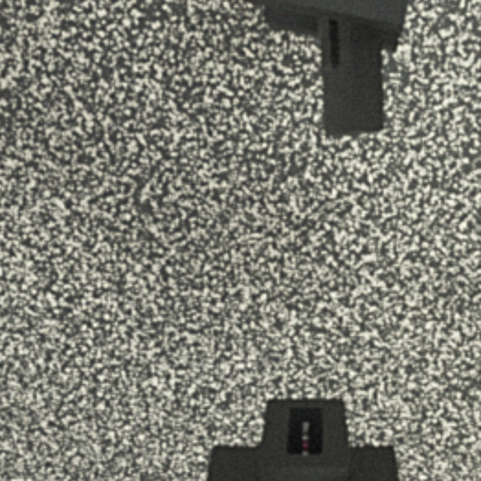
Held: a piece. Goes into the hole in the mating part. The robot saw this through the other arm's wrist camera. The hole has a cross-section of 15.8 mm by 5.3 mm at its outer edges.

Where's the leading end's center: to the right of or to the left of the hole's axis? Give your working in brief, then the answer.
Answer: Leading end at x=353, y=134, hole at x=305, y=428
Gap along the axis ≈ 43.4 mm
Pushed straight in, it lands at x=342, y=382
Its miss has a component of 34.9 px right
Scale that way ≈ 6.04 px/mm
Offset = 34.9 / 6.04 = 5.8 mm
=> Right
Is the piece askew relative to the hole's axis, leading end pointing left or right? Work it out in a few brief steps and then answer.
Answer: Leading end at x=353, y=134
10 mm back along its center line: x=350, y=69
If it were straight, that would be at x=356, y=69
The difference has a component of 5.7 px left
At about 6.29 px/mm, that's 5.7 / 6.29 = 0.9 mm
Its tail end leans asin(0.9 / 10) = 5° that way, so its leading end points right
=> Right
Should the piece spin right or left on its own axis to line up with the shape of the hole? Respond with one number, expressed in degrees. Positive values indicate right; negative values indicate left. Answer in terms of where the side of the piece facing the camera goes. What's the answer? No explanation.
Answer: -17
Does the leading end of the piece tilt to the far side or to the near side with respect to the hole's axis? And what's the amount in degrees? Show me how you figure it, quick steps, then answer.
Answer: If it were straight, the piece would be seen about 90° from end-on
It's seen about 93° from end-on
Its tail end leans 93 - 90 = 3° to the far side, so its leading end points to the near side
=> Near side, 3°
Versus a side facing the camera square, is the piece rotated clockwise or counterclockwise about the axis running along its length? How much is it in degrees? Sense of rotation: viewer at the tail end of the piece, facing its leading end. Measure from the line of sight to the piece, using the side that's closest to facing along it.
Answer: Counterclockwise, 20°
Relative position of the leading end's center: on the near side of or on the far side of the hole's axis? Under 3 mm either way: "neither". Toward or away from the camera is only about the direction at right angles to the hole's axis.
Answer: Far side
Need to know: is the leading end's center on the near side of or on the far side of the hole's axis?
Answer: Far side
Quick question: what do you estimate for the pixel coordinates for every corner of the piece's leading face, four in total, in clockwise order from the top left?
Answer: x=324, y=137, x=355, y=131, x=385, y=130, x=351, y=137
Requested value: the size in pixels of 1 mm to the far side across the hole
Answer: 2.9
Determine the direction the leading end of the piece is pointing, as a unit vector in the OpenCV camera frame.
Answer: [0.04, 0.97, 0.22]
